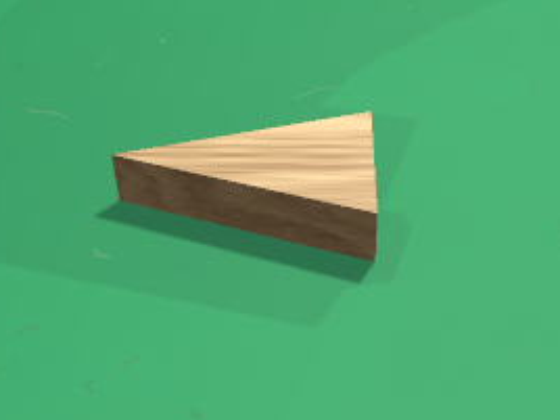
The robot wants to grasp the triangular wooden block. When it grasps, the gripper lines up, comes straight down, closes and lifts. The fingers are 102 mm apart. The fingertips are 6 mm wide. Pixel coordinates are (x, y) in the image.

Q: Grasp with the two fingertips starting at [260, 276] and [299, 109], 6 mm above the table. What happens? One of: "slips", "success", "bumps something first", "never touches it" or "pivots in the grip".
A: success
